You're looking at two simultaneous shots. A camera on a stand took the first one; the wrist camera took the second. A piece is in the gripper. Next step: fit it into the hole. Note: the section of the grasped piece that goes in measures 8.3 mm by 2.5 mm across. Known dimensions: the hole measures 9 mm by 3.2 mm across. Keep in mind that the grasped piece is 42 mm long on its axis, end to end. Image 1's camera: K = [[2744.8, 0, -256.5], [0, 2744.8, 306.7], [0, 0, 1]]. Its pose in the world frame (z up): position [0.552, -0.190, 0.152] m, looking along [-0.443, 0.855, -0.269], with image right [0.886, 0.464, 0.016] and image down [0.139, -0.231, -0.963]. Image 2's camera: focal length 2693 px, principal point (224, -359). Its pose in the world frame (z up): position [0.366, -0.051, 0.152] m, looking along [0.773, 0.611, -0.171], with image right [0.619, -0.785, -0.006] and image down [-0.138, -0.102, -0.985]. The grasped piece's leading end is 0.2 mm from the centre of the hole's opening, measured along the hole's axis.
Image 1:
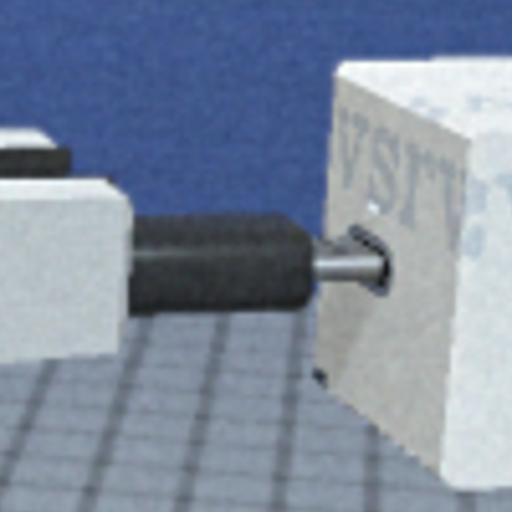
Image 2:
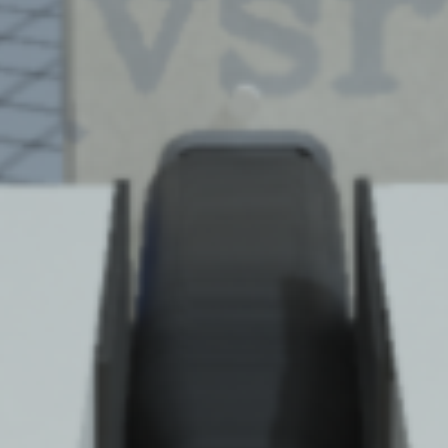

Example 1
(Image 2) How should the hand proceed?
It's lined up and straight, so push it straight in.
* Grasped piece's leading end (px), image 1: (366, 258)
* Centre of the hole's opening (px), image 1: (368, 260)
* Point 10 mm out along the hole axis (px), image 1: (262, 263)
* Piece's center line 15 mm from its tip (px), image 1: (206, 263)
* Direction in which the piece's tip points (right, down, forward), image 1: [0.98, -0.03, 0.18]
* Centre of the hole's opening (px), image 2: (245, 169)
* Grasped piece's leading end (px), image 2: (242, 167)
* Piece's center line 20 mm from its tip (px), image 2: (243, 300)
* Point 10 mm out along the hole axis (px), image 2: (245, 232)
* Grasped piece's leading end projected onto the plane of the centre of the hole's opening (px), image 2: (242, 167)
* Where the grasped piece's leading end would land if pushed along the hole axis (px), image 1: (368, 258)
